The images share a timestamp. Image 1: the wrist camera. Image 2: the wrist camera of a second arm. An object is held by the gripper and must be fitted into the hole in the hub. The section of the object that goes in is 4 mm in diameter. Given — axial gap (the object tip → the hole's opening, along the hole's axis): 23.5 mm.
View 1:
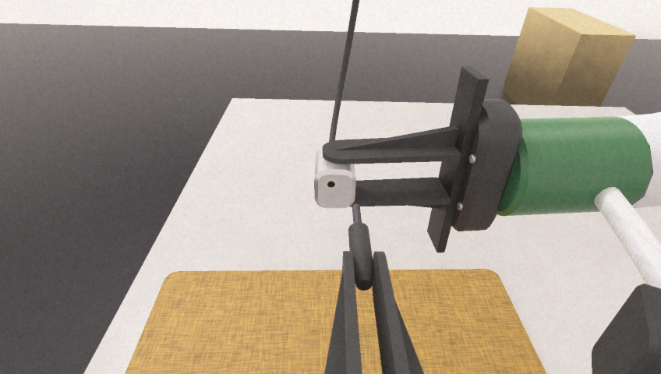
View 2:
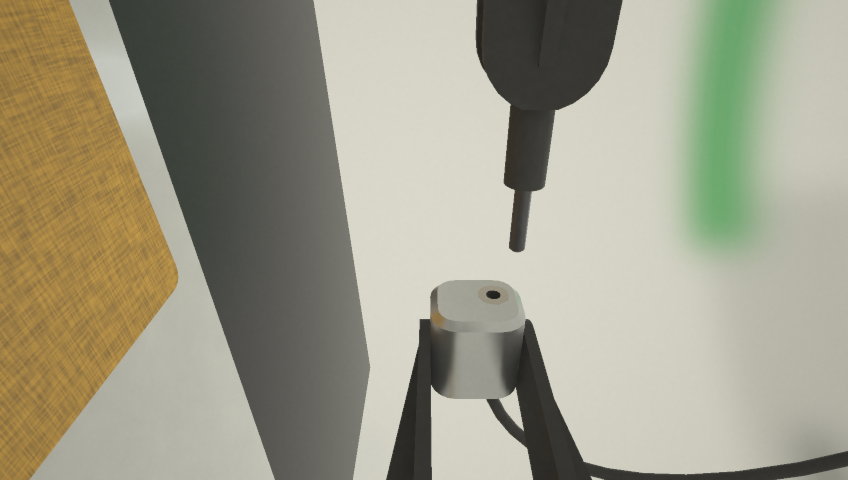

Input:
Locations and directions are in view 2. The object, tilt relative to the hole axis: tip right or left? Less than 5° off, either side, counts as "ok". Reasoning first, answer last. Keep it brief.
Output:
Tip at (516, 249)
30 mm back along its center line: (529, 132)
If it were straight, that would be at (529, 132)
The difference has a component of 0.0 px left
At about 4.68 px/mm, that's 0.0 / 4.68 = 0.0 mm
Its back end leans asin(0.0 / 30) = 0° that way
Final answer: ok
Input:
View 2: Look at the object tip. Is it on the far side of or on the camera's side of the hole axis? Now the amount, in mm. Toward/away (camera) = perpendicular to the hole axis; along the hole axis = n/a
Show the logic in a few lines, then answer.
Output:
View 2: tip at (516, 249), hole at (493, 294)
View 1: tip at (355, 206), hole at (331, 184)
Let g be the gap along the axis, d the offset away from view 2's camera, and s the offset to the right in view 2
s ≈ 5.0 mm
In view 2 it looks 11.8 mm out along the axis: 0.8 g + 0.6 d - 0.01 s = 11.8
In view 1 it looks 12.3 mm across the axis (right is positive): -0.98 d + 0.22 s = 12.3
Solving: g = 23.4 mm, d = -11.4 mm
Final answer: 11.4 mm to the camera's side
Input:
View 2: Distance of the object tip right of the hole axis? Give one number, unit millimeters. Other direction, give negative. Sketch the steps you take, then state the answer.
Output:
Tip at (516, 249), hole at (493, 294)
Gap along the axis ≈ 23.5 mm
Pushed straight in, it lands at (508, 322)
Its miss has a component of 17.6 px right
Scale that way ≈ 3.54 px/mm
Offset = 17.6 / 3.54 = 5.0 mm
Final answer: 5.0
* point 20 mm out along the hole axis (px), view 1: (331, 206)
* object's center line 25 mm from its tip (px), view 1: (359, 240)
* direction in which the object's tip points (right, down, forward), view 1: [-0.01, -0.56, 0.83]
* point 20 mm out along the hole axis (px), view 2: (498, 236)
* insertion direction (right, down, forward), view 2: [0.00, 0.87, 0.50]
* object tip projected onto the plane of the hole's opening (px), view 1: (353, 180)
